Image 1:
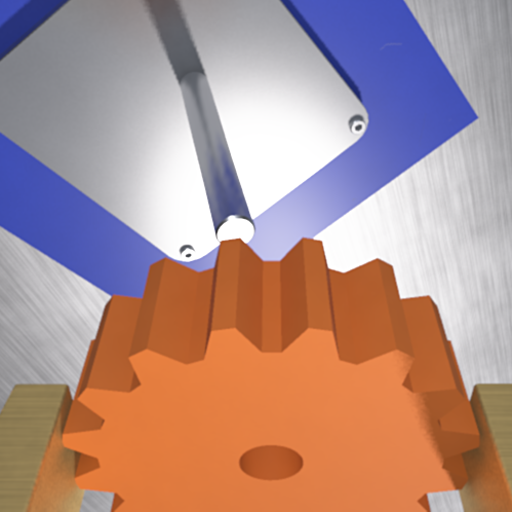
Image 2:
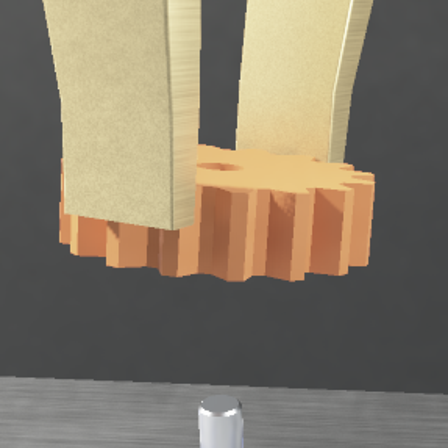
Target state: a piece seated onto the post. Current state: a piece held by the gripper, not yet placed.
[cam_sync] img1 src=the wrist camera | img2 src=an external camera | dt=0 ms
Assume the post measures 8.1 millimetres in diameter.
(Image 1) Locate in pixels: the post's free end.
[235, 233]

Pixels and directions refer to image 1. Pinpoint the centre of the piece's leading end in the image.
[270, 368]

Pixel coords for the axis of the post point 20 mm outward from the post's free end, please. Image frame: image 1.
[257, 312]

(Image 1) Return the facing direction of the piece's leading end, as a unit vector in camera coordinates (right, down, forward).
[0.00, -0.53, 0.85]

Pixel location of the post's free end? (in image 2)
[219, 403]

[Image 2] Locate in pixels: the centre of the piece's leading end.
[215, 247]

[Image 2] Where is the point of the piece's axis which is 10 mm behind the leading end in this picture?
[218, 190]

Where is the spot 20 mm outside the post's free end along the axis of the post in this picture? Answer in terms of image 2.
[214, 305]

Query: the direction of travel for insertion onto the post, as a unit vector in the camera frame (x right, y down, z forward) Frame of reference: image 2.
[0.02, 0.87, 0.49]

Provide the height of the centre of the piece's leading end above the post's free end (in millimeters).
31.2 mm

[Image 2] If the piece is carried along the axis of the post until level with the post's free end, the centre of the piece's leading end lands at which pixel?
[223, 403]

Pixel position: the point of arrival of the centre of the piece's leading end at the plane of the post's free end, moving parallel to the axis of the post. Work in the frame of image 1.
[233, 231]

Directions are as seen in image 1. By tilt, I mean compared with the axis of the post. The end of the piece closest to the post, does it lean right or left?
It leans right.

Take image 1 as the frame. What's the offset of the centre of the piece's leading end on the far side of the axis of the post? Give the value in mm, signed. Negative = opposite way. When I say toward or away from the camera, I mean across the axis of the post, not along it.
-0.5

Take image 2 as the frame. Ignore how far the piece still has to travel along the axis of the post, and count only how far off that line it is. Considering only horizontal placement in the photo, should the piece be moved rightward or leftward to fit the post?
It should be moved leftward.

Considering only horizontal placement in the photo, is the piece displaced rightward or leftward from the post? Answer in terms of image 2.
It's displaced rightward.
